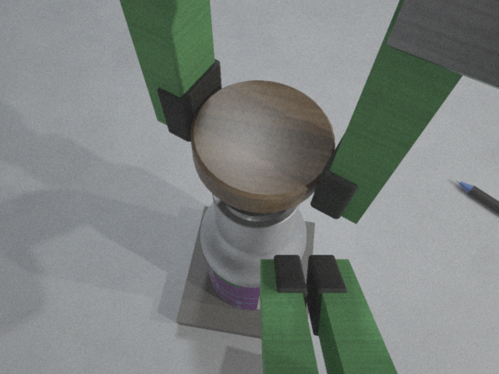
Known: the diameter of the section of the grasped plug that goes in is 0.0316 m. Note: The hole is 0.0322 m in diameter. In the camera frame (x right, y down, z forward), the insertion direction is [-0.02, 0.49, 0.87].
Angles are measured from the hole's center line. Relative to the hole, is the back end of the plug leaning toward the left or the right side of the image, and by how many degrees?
Toward the right side, 3.2 degrees
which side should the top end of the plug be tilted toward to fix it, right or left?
left
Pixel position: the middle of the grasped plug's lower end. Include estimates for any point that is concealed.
(255, 180)
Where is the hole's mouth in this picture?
(257, 185)
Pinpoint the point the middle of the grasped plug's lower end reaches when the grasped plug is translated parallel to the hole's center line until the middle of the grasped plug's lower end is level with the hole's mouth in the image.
(254, 196)
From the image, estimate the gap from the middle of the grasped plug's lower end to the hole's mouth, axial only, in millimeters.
13
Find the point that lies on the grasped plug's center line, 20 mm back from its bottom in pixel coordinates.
(260, 151)
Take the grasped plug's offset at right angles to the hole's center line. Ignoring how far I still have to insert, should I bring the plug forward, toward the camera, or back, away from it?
I should bring it back.
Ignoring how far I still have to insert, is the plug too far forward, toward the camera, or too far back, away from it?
It's too far forward.
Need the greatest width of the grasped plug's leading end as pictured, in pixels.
77
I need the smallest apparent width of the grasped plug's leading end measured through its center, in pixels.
67
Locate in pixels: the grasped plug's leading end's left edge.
(216, 176)
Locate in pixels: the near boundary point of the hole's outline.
(254, 221)
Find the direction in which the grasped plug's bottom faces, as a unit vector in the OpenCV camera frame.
[-0.07, 0.46, 0.88]
